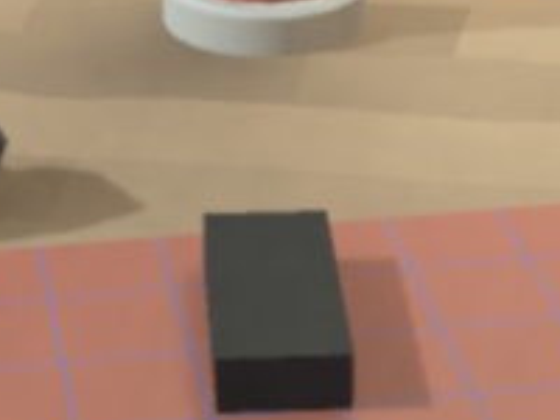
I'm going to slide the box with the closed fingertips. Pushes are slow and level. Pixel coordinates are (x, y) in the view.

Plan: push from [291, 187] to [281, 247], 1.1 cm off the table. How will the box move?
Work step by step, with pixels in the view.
In the view, it goes mostly down.
The center of mass is at [274, 306].
The push's line passes through the center of mass.
Pushing down, through the center of mass, slides it with almost no turn.
Answer: It slides along with almost no turn.
